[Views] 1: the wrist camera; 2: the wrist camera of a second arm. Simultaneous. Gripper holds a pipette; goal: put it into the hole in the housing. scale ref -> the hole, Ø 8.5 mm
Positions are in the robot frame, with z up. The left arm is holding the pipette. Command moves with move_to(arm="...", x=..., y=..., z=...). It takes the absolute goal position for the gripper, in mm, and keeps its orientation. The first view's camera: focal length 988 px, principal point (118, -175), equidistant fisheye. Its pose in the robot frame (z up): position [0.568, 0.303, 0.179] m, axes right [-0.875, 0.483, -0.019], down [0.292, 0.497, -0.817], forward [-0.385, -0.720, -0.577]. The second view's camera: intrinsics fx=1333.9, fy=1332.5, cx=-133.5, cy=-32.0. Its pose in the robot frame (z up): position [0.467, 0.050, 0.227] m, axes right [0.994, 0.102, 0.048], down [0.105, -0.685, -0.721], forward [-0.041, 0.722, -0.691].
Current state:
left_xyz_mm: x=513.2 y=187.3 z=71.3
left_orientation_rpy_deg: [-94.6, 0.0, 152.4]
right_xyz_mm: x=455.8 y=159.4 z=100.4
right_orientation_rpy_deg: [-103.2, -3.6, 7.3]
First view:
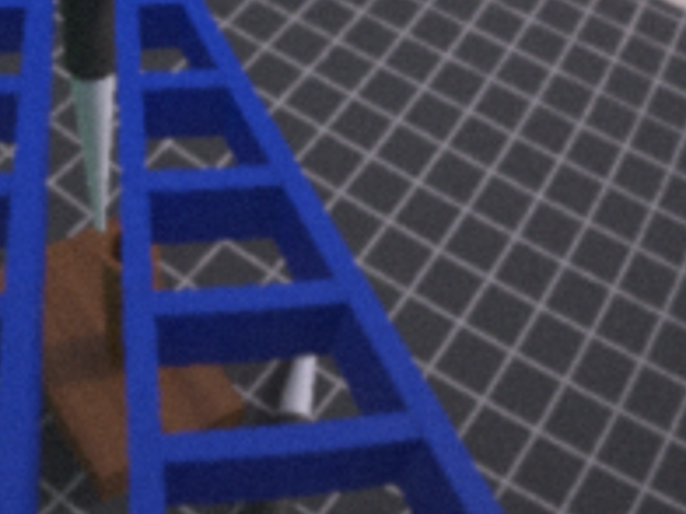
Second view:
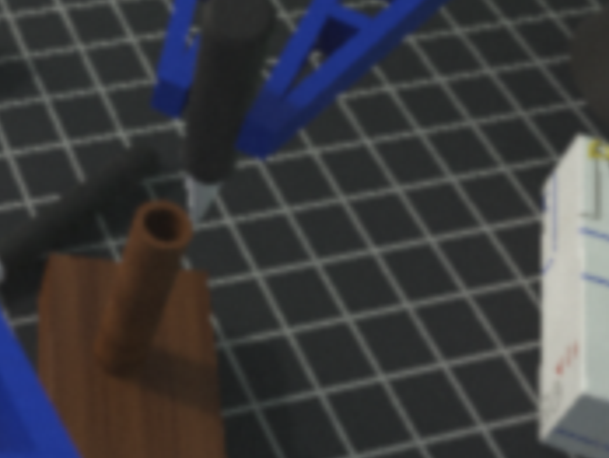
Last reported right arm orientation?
[-103.2, -3.6, 7.3]

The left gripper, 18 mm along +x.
move_to(arm="left", x=531.2, y=187.3, z=71.3)
